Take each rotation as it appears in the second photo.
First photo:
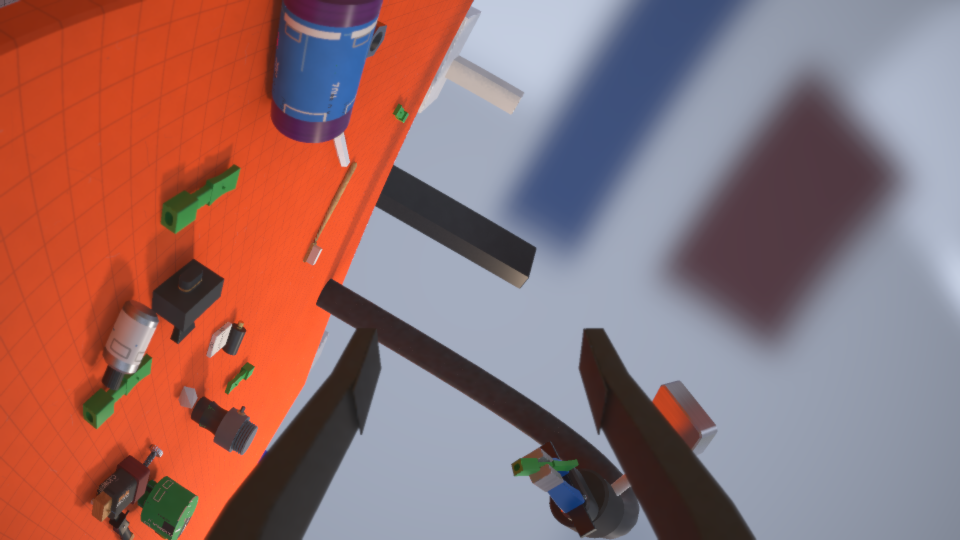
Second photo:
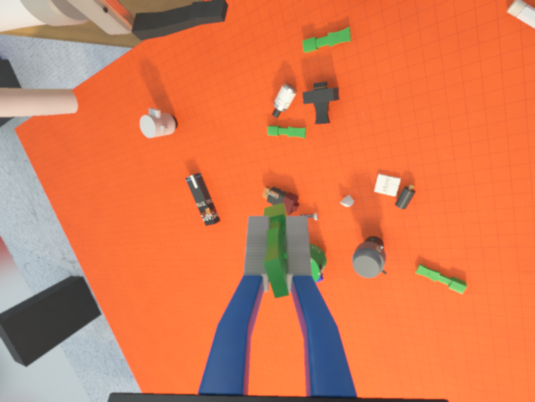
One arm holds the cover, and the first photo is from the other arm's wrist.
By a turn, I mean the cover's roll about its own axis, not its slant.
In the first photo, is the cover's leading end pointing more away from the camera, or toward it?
Toward
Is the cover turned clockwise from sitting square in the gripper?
No
